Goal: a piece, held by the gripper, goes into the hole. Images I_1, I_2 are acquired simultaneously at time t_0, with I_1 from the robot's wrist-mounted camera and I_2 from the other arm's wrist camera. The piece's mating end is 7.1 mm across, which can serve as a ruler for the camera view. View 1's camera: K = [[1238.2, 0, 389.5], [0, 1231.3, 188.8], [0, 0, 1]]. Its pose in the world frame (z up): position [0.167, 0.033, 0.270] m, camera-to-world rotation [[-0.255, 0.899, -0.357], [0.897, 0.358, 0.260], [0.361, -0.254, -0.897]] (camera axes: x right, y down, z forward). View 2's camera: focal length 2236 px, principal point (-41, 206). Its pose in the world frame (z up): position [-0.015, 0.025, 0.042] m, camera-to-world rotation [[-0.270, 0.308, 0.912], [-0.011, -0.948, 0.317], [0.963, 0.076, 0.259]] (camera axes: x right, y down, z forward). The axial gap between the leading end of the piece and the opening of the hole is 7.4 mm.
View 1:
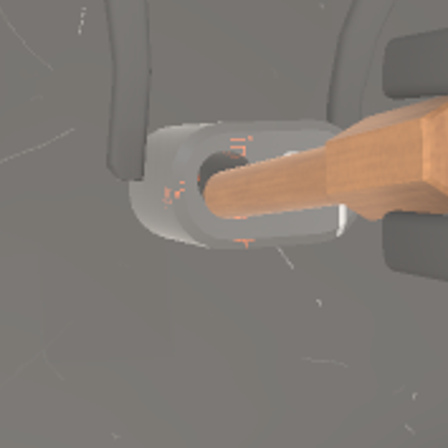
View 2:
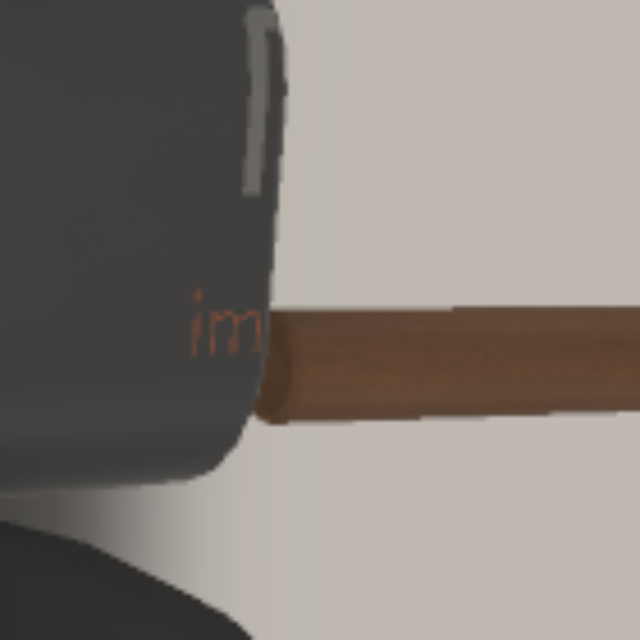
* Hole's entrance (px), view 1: (226, 180)
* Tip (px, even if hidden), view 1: (226, 194)
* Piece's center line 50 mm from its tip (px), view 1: (360, 170)
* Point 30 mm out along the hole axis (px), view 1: (297, 184)
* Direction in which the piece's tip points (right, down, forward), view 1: [-0.42, 0.06, 0.91]
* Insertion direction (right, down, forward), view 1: [-0.43, -0.03, 0.90]
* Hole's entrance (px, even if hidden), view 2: (188, 337)
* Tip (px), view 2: (263, 366)
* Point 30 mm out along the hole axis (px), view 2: (553, 320)
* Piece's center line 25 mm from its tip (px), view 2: (578, 360)
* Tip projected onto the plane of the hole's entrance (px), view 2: (165, 372)
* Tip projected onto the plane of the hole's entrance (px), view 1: (211, 193)
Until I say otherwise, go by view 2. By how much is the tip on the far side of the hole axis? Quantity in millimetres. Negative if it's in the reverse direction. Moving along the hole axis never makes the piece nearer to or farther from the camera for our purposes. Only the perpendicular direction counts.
+2.4
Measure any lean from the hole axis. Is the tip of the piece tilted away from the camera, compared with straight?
Yes
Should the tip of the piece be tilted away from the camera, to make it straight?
No
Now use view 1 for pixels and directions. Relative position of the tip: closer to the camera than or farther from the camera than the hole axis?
Closer
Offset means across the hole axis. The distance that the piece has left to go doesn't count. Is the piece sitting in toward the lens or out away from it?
in
